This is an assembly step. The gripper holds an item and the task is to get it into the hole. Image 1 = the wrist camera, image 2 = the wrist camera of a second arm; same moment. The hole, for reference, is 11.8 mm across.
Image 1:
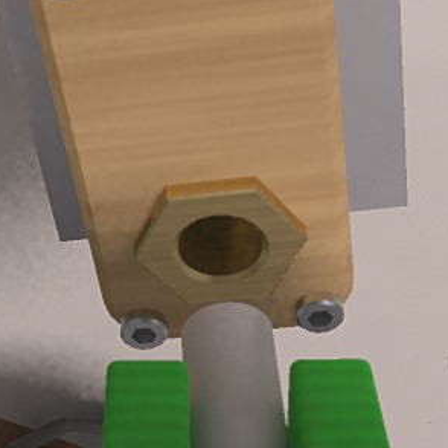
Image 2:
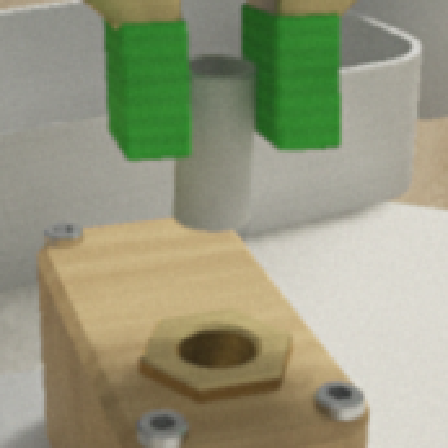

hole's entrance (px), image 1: (220, 250)
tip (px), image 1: (226, 333)
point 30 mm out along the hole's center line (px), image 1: (231, 442)
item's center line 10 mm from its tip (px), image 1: (234, 403)
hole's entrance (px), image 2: (216, 345)
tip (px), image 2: (210, 216)
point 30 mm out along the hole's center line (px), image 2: (218, 155)
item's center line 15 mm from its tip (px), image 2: (215, 118)
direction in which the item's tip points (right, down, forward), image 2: [-0.03, 0.92, 0.39]
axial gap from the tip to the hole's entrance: 18.5 mm
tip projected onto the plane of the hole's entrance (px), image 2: (209, 328)
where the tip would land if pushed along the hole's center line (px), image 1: (220, 223)

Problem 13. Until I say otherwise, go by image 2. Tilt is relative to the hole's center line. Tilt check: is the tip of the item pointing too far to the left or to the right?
left

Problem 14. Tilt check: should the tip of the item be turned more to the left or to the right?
right

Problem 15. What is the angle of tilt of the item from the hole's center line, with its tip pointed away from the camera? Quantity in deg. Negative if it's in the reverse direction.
-0.2

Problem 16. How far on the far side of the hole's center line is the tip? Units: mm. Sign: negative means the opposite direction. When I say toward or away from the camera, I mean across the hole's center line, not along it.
4.9

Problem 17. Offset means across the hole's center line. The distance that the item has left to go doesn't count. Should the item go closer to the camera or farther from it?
Closer

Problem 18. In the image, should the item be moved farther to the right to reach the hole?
Yes

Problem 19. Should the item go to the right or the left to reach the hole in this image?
The right

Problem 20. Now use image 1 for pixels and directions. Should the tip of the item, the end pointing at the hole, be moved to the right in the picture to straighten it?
Yes

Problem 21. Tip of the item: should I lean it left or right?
Right.
